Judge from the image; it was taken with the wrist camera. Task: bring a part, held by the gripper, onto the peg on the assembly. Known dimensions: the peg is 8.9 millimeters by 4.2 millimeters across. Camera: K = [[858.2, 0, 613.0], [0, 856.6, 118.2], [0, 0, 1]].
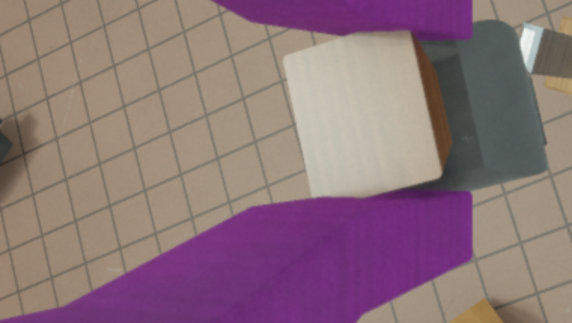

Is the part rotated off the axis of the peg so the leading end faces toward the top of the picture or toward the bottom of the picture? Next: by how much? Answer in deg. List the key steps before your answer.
Leading end at (518, 116)
50 mm back along its center line: (364, 114)
If it were straight, that would be at (364, 115)
The difference has a component of 0.3 px toward the top of the picture
At about 7.64 px/mm, that's 0.3 / 7.64 = 0.0 mm
Its back end leans asin(0.0 / 50) = 0° that way
=> 0°

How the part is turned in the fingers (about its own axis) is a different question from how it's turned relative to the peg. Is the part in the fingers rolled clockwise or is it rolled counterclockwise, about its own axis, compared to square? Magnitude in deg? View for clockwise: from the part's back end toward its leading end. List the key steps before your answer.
Across its leading end, its midline runs from (510, 81) to (527, 150)
Square in the fingers, that would run from (518, 80) to (518, 151)
So it's rolled about 14° counterclockwise
=> counterclockwise, 14°

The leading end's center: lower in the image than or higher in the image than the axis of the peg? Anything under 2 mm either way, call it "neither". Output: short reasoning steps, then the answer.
Leading end at (518, 116), peg at (524, 47)
Gap along the axis ≈ 0.2 mm
Pushed straight on, it lands at (519, 116)
Its miss has a component of 68.6 px toward the bottom of the picture
Scale that way ≈ 5.37 px/mm
Offset = 68.6 / 5.37 = 12.8 mm
=> lower

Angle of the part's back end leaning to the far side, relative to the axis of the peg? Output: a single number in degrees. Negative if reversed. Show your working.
If it were straight, the part would be seen about 24° from end-on
It's seen about 24° from end-on
Its back end leans 24 - 24 = 0°
=> 0

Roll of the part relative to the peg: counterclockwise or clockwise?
counterclockwise

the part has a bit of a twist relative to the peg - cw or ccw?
ccw
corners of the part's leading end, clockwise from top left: (490, 87), (531, 75), (548, 145), (506, 156)
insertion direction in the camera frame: [0.30, 0.00, 0.95]
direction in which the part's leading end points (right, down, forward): [0.30, 0.00, 0.95]
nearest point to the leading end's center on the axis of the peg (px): (524, 47)
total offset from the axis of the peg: 12.8 mm
